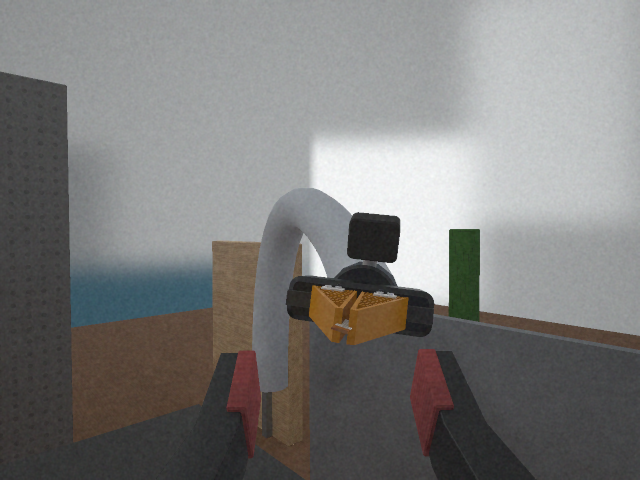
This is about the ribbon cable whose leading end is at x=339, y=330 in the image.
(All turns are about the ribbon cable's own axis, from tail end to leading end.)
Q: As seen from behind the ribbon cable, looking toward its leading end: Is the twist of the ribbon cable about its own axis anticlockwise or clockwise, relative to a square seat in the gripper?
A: anticlockwise
